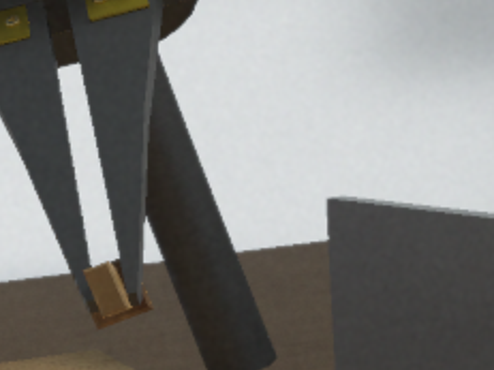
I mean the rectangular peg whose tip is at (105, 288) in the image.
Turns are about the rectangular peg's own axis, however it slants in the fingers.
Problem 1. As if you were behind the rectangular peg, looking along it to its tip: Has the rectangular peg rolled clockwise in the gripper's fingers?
yes
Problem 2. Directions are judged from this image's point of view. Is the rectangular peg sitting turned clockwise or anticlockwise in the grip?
anticlockwise
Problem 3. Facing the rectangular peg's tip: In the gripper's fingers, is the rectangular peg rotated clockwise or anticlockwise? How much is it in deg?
anticlockwise, 11°
